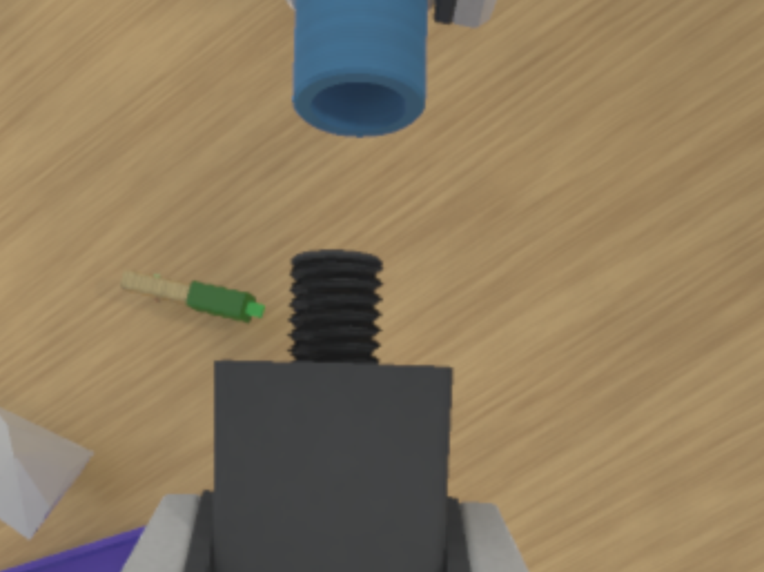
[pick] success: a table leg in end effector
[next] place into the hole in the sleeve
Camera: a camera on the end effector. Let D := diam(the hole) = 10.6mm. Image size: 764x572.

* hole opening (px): (358, 107)
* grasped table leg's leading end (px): (336, 259)
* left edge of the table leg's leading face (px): (290, 258)
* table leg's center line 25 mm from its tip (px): (330, 499)
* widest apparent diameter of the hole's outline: 96 px
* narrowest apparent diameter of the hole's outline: 48 px
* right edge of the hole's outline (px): (406, 108)
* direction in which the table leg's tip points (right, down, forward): [0.03, -1.00, -0.04]
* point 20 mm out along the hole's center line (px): (354, 283)
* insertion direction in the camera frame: [0.03, -0.99, 0.11]
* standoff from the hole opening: 0.0189 m
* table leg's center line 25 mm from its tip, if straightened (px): (330, 497)
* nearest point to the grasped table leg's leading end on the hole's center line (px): (354, 273)

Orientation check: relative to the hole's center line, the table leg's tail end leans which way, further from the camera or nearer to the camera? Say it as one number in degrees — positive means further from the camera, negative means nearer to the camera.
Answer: 9

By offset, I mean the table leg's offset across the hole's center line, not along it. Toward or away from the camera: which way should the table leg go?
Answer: Away from the camera

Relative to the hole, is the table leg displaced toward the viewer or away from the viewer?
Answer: Toward the viewer

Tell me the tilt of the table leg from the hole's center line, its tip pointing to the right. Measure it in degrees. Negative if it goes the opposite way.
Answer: 0

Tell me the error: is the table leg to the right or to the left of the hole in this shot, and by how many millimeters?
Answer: To the left, 1.9 millimeters
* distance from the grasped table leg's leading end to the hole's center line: 0.0046 m
